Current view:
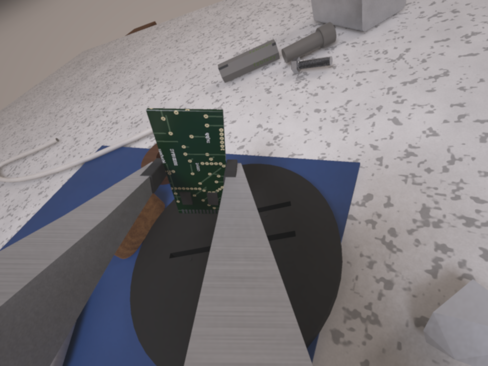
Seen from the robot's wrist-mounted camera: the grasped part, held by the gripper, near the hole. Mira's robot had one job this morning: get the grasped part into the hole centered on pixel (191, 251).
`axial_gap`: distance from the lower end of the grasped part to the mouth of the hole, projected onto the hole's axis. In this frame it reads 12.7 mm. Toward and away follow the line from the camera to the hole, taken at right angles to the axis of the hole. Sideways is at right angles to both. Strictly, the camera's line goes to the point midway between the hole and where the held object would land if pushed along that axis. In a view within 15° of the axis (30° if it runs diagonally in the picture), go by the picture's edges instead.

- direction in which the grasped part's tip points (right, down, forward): [-0.02, 0.67, 0.74]
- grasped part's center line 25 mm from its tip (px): (198, 184)
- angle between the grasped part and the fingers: 68 degrees
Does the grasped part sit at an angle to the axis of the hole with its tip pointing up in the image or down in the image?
down
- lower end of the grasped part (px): (204, 212)
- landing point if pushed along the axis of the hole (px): (214, 223)
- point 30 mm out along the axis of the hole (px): (160, 227)
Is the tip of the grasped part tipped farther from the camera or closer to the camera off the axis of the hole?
farther
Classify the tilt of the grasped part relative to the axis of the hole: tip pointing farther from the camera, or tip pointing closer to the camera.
farther
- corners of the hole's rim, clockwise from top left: (170, 253), (215, 245), (214, 250), (169, 258)
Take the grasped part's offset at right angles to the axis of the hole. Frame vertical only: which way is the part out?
Toward the top
